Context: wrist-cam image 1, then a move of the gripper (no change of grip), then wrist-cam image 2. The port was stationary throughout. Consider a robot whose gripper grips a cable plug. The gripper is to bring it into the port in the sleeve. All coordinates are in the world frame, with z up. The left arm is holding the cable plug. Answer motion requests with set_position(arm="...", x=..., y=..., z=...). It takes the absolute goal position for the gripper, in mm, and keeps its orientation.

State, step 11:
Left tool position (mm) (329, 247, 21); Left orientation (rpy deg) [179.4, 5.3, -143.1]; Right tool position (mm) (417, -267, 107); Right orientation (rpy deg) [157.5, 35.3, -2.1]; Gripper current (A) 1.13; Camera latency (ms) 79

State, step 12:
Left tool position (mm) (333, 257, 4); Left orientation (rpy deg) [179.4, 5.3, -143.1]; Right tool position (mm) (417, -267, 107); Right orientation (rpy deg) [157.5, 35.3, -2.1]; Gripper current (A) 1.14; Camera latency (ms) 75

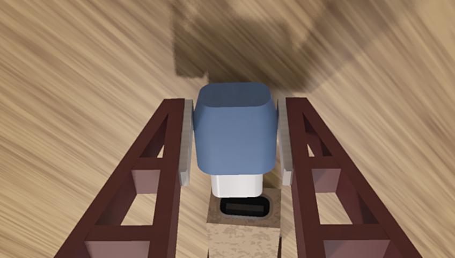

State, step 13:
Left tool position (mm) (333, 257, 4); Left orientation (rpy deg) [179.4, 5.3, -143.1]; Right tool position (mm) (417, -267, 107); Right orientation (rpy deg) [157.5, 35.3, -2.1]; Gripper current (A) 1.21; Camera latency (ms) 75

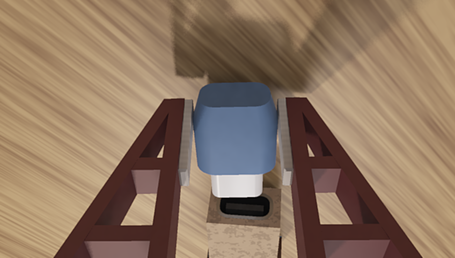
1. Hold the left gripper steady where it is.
set_position(arm="left", x=333, y=257, z=4)
